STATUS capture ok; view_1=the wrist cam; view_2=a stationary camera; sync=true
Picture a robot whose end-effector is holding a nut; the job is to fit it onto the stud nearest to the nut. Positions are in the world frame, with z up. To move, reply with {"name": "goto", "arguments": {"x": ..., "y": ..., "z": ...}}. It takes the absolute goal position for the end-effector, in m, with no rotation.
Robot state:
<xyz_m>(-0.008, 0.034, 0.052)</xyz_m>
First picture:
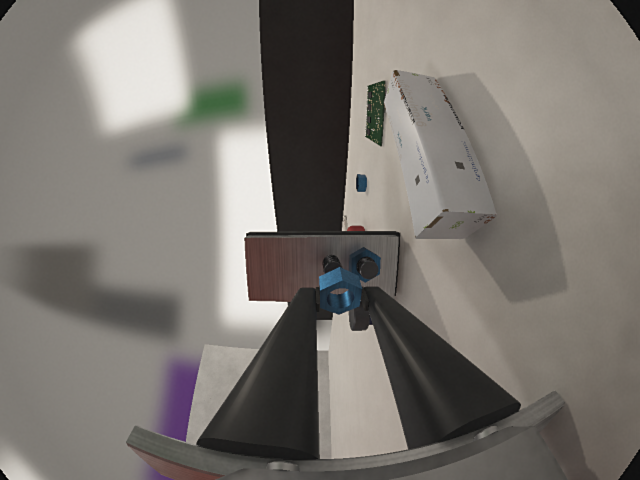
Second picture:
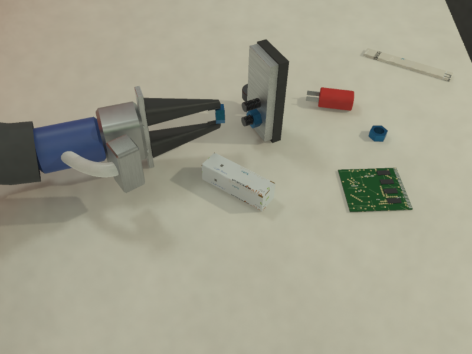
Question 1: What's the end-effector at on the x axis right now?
-0.008

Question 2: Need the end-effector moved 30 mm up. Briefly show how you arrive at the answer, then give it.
Now at (-0.008, 0.034, 0.052)
Move by (0.000, 0.000, 0.030)
x: -0.008 + 0.000 = -0.008
y: 0.034 + 0.000 = 0.034
z: 0.052 + 0.030 = 0.082
Answer: {"name": "goto", "arguments": {"x": -0.008, "y": 0.034, "z": 0.082}}
